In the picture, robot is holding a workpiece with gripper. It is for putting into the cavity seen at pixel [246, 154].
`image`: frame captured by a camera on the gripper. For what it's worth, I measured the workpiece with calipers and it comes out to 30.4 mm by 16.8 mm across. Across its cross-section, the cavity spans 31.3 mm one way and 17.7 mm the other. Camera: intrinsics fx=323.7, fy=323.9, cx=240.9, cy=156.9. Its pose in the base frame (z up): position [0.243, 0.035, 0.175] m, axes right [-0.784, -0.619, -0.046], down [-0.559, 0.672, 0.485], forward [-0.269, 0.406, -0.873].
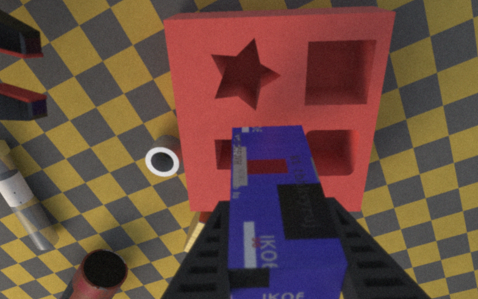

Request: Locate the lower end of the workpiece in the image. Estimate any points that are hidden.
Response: [266, 141]

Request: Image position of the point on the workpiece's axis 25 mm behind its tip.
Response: [271, 176]

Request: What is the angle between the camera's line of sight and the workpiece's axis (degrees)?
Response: 33

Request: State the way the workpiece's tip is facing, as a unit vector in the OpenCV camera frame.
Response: [-0.01, -0.57, 0.82]

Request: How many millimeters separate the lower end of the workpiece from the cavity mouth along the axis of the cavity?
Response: 13 mm

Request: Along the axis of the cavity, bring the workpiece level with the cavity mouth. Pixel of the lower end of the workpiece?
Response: [266, 129]

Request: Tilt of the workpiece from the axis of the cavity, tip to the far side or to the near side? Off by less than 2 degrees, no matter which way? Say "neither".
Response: near side

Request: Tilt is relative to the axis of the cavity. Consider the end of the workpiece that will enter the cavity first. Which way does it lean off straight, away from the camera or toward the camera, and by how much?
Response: Toward the camera, 6°

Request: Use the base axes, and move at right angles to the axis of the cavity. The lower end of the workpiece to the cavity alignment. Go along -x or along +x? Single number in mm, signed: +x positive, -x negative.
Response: -1

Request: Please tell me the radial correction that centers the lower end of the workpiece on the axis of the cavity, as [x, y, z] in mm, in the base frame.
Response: [-1.1, 17.0, 0.0]

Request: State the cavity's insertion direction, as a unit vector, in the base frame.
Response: [0.00, 0.00, -1.00]

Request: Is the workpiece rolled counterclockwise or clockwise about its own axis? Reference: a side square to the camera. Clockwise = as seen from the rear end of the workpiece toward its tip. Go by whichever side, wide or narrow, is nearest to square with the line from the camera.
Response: clockwise

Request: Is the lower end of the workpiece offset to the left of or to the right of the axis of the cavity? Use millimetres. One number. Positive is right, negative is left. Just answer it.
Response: 10

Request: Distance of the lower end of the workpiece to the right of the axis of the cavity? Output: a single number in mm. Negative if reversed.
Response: 10

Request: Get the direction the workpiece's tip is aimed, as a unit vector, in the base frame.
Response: [0.11, -0.05, -0.99]

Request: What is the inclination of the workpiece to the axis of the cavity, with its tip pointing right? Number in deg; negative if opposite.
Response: -3

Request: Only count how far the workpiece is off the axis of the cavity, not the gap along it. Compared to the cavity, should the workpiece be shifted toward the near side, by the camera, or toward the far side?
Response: Toward the far side, 14 mm.

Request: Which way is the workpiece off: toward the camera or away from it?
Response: Toward the camera, 14 mm.
